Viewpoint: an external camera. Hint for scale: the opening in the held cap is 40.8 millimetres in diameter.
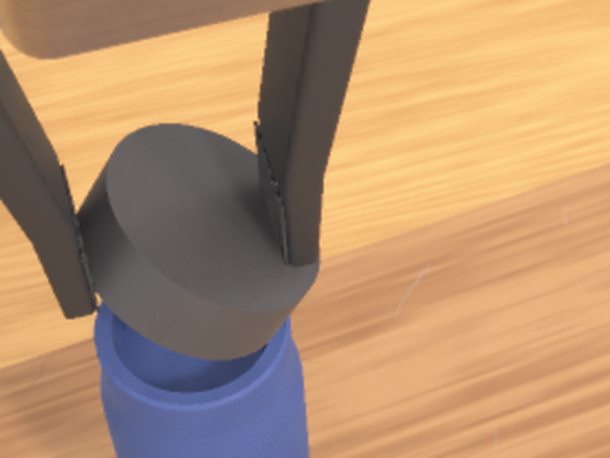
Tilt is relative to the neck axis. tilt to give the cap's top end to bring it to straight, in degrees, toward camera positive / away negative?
+2°
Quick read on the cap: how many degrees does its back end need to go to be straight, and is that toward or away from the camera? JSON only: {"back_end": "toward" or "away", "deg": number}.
{"back_end": "toward", "deg": 2}
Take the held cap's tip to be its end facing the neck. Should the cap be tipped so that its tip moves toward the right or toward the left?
Its tip should move toward the right.
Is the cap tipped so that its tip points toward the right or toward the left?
Its tip points toward the left.
